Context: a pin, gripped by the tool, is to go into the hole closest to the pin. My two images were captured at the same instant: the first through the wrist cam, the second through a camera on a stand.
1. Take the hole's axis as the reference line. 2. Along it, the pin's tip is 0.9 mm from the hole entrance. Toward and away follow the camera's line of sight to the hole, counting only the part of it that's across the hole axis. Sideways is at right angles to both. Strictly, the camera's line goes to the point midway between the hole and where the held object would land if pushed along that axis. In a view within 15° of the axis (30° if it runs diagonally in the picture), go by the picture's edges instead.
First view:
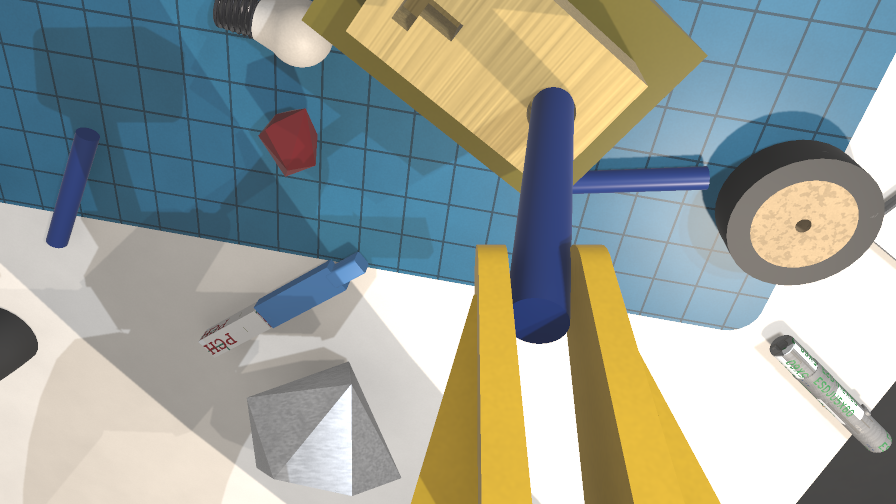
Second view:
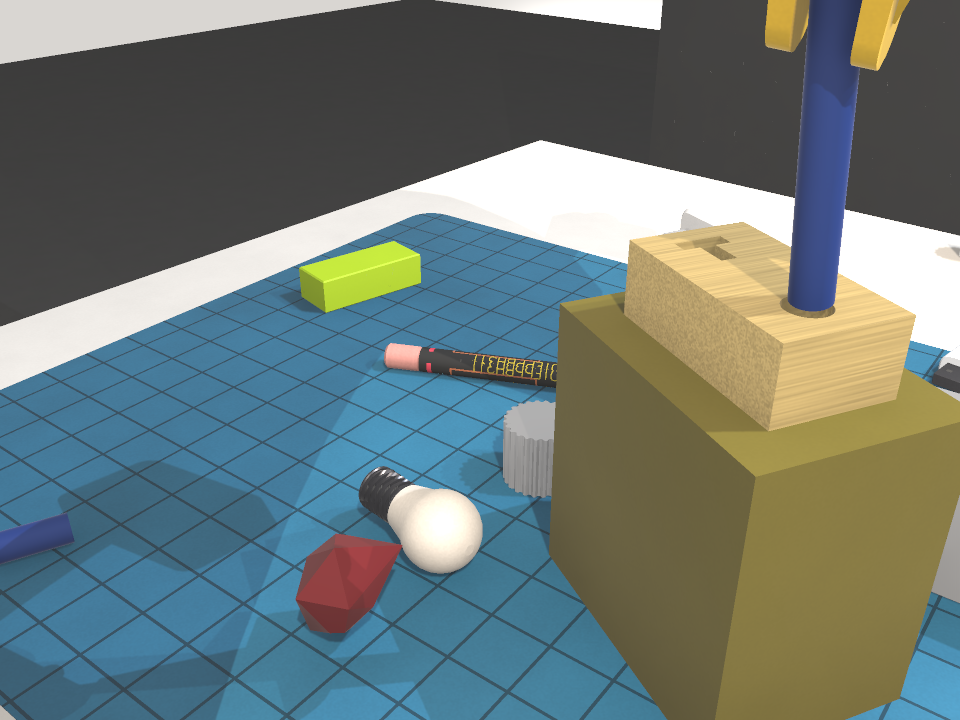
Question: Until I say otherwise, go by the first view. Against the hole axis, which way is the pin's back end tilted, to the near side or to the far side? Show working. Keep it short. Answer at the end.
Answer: Tip at (552, 106)
50 mm back along its center line: (541, 257)
If it were straight, that would be at (563, 217)
The difference has a component of 40.1 px to the far side
At about 5.75 px/mm, that's 40.1 / 5.75 = 7.0 mm
Its back end leans asin(7.0 / 50) = 8° that way, so its tip points to the near side
So: Far side
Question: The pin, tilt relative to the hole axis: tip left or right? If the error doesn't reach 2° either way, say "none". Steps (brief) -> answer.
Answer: Tip at (552, 106)
50 mm back along its center line: (541, 257)
If it were straight, that would be at (563, 217)
The difference has a component of 25.3 px left
At about 6.76 px/mm, that's 25.3 / 6.76 = 3.7 mm
Its back end leans asin(3.7 / 50) = 4° that way, so its tip points right
So: Right
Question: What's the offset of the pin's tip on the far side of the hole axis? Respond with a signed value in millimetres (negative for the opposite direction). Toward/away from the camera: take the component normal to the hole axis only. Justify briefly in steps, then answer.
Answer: The first view: tip at (552, 106), hole at (551, 113)
The second view: tip at (810, 299), hole at (807, 306)
Let g be the gap along the axis, d the offset away from the first view's camera, and s the offset to the right in the first view
s ≈ 0.5 mm
In the first view it looks -1.4 mm out along the axis: 0.33 g + 0.94 d = -1.4
In the second view it looks 1.5 mm out along the axis: 0.91 g - 0.41 d + 0.01 s = 1.5
Solving: g = 0.8 mm, d = -1.8 mm
So: -1.8
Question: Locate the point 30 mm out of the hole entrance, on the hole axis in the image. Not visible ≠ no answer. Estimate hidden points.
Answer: (555, 170)
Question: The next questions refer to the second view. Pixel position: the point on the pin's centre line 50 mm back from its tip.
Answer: (833, 50)
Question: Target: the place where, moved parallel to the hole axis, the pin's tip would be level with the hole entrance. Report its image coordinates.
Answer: (810, 303)
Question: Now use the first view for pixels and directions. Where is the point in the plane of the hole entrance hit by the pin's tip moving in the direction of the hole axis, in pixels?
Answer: (552, 105)
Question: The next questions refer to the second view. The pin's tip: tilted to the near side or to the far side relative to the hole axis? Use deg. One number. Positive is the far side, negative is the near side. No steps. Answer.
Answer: 8
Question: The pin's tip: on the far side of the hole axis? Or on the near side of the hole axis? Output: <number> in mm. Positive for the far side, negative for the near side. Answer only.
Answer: 1.8
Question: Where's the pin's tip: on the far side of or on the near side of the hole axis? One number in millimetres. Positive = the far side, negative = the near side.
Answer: 1.8
